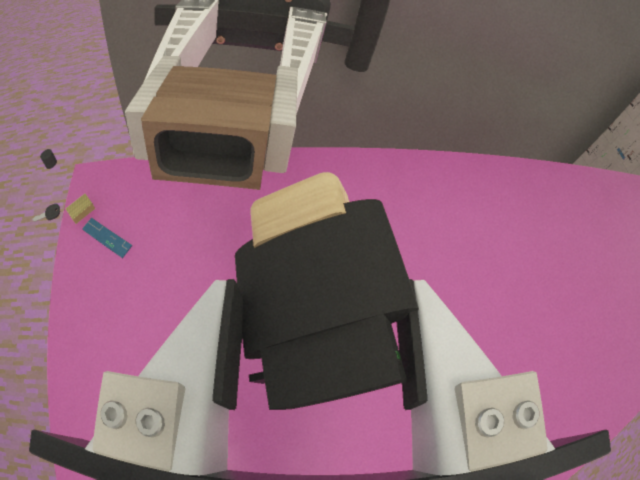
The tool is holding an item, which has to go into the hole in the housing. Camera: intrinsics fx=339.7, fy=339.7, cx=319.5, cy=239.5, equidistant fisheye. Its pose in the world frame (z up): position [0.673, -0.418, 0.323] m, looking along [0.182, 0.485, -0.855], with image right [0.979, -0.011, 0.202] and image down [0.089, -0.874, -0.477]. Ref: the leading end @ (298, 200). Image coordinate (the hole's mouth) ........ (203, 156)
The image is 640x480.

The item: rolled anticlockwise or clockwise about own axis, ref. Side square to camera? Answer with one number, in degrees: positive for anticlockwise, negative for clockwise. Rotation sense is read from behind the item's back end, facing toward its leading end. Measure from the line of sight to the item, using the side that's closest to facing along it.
+17

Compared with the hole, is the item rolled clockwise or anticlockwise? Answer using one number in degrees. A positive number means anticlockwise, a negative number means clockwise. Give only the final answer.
+34

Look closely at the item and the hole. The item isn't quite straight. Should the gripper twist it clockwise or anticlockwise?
clockwise

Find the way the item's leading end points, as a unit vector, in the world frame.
[-0.17, 0.98, -0.08]

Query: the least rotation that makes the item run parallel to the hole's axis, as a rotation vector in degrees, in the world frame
[-1, -1, -9]

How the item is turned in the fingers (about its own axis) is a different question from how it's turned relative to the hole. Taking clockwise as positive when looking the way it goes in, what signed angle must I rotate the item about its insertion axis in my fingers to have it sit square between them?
21°

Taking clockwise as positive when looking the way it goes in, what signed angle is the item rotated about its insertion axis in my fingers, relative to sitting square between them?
-21°

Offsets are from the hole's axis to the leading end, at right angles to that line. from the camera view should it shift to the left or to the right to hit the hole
to the left

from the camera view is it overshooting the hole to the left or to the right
to the right

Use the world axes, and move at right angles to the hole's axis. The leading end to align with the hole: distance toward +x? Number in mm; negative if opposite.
-28.4

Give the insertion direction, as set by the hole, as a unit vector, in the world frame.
[0.00, 1.00, -0.09]

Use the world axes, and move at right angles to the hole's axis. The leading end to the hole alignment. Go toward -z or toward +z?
+z

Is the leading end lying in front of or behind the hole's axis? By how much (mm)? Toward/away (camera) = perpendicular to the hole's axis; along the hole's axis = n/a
Behind, 2.2 mm

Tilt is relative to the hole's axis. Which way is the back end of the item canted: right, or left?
It's canted right.

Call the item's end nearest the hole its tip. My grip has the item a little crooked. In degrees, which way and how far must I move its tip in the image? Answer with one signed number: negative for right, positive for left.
-10°

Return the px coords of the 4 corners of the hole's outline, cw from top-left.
(155, 131), (252, 140), (248, 180), (161, 172)

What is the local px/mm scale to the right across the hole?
3.4

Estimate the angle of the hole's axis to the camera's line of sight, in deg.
44 deg

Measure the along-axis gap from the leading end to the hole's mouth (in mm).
9.7 mm

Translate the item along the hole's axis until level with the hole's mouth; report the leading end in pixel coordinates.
(298, 175)

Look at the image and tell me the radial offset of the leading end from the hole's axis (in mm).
28.6 mm
